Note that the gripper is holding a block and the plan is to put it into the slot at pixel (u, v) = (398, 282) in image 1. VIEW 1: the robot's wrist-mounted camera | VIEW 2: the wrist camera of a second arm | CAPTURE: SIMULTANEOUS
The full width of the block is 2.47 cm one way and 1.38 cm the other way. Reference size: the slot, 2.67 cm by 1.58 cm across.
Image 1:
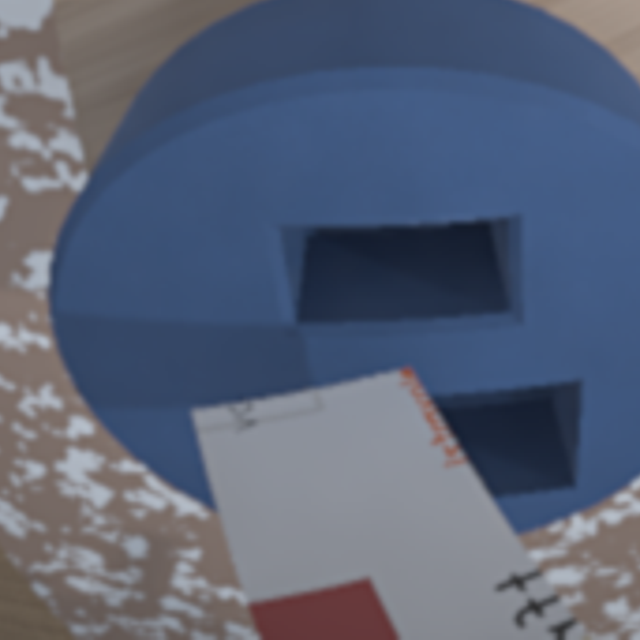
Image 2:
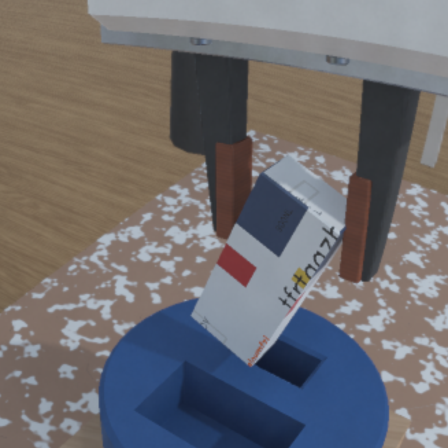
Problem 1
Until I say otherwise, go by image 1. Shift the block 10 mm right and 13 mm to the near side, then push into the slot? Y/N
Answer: No. Swing the block's tail end 18° left, pivoting on its tip. Then make that move, and push it straight in.

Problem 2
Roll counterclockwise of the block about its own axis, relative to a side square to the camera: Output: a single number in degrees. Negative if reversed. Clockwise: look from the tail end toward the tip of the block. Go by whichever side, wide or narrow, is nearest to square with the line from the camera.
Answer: -7

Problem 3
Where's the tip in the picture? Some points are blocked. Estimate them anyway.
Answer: (308, 426)

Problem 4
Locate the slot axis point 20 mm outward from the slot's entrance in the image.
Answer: (405, 400)

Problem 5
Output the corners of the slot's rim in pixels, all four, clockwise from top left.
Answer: (277, 233), (510, 223), (512, 319), (295, 330)

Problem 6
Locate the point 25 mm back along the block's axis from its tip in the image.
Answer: (384, 594)

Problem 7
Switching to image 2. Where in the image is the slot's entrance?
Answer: (277, 353)

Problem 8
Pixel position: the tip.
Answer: (232, 330)

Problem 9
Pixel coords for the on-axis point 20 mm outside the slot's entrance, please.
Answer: (285, 308)

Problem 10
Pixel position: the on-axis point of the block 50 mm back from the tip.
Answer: (295, 222)

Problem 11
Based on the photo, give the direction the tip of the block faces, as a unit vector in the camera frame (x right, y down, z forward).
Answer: [-0.28, 0.59, 0.76]

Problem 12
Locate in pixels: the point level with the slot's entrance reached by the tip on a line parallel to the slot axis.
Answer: (229, 359)

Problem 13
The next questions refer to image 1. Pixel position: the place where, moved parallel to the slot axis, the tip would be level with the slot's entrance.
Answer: (313, 352)

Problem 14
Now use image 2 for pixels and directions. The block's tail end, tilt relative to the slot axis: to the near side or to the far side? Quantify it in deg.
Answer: near side, 9°

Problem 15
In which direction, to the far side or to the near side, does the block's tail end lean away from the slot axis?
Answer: near side
